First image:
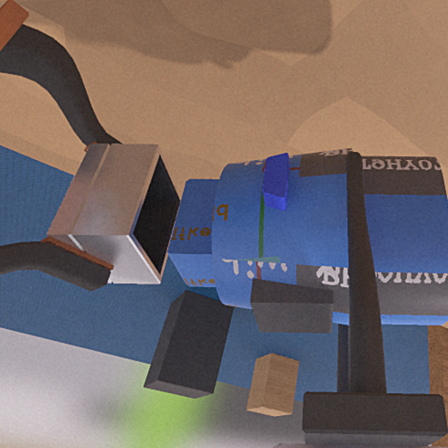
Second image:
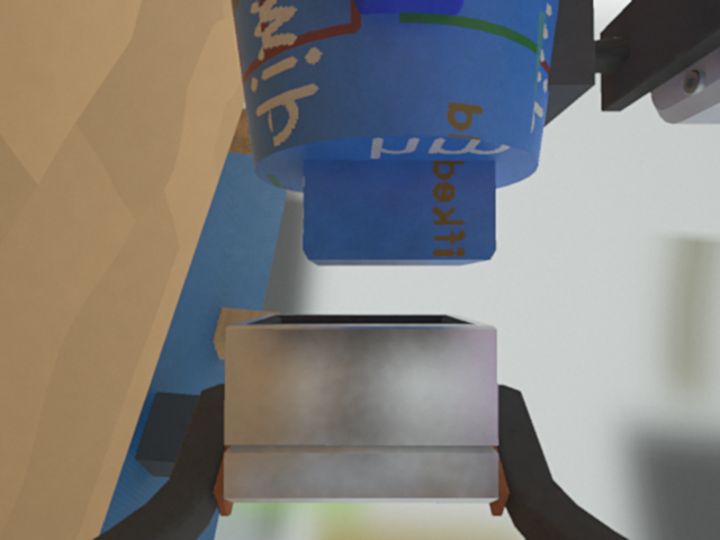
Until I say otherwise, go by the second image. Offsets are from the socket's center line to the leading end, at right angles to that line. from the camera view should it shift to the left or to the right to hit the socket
to the left
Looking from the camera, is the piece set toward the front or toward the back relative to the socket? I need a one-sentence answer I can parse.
It is set toward the back.
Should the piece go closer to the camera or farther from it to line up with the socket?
Closer
